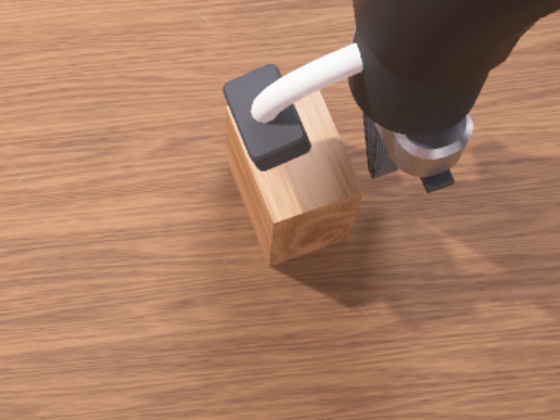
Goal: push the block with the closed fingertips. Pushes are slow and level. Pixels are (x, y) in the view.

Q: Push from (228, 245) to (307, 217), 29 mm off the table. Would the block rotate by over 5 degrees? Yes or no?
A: Yes

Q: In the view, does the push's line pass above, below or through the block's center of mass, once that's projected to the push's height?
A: Below it
